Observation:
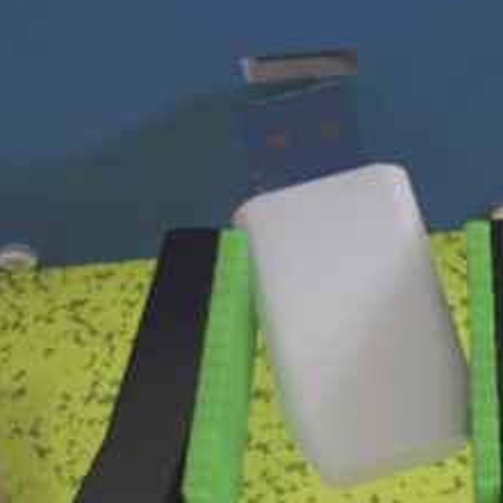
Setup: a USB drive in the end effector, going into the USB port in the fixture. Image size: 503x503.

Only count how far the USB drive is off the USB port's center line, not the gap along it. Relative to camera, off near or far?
Far

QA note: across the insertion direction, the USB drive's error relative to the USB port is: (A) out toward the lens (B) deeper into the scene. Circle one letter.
B

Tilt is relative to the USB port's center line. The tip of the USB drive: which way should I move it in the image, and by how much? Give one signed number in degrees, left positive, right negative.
-13°

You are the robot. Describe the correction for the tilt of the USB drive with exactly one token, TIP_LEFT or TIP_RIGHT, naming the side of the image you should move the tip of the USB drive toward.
TIP_RIGHT

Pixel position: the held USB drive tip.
(292, 103)

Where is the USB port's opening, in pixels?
(301, 66)

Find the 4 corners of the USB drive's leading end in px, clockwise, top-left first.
(235, 106), (344, 78), (347, 99), (241, 127)

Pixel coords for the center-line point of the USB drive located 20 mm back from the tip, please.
(338, 261)

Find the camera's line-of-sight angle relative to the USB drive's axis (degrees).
58

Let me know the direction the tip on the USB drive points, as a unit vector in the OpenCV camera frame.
[-0.31, -0.81, 0.50]

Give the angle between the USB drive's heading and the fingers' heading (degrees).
24

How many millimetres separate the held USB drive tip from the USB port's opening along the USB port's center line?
3.7 mm

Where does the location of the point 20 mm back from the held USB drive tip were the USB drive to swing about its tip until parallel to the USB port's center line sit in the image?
(296, 268)

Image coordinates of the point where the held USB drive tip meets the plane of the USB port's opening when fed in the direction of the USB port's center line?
(291, 74)
